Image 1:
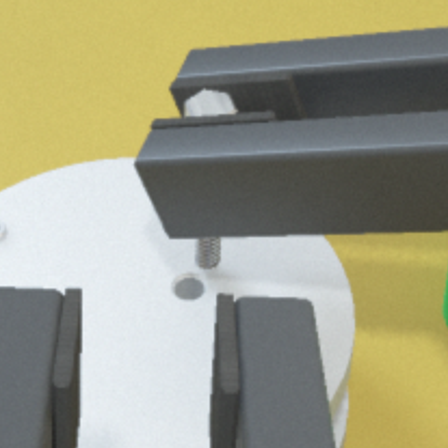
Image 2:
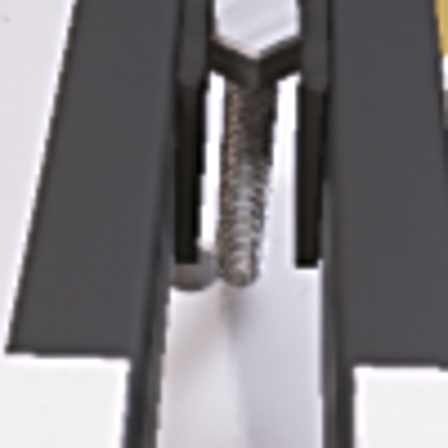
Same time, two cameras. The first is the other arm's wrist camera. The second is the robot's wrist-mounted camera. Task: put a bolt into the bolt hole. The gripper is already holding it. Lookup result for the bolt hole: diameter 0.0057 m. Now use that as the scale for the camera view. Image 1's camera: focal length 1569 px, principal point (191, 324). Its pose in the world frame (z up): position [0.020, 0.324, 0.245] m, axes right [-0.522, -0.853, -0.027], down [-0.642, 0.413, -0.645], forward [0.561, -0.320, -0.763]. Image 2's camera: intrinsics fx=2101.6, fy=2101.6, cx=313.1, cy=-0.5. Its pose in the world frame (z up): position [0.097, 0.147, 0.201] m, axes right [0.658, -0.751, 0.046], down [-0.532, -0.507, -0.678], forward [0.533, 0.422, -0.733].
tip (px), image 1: (207, 261)
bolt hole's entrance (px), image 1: (189, 286)
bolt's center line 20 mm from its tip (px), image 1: (209, 183)
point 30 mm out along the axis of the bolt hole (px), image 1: (184, 169)
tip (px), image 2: (238, 268)
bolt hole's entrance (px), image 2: (190, 265)
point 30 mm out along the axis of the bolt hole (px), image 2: (191, 65)
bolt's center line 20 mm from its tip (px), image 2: (247, 144)
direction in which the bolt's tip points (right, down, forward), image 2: [-0.07, 0.66, 0.75]
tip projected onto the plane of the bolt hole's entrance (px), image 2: (238, 283)
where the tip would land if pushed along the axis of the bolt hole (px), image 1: (207, 270)
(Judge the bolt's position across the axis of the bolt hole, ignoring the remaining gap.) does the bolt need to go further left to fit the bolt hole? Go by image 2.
yes
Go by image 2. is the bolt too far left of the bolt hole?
no
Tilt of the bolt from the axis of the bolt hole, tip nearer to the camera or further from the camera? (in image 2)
further
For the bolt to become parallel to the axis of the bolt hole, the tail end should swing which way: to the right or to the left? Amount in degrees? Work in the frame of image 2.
1 deg left
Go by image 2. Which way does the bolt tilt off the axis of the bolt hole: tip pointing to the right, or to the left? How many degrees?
1 deg left
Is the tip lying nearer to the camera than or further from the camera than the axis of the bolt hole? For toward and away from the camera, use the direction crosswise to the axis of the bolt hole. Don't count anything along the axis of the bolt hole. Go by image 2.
nearer
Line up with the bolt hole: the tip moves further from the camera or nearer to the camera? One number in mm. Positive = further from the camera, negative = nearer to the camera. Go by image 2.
2
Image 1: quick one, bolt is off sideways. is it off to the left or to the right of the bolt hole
to the right
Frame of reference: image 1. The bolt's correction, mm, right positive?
-3 mm
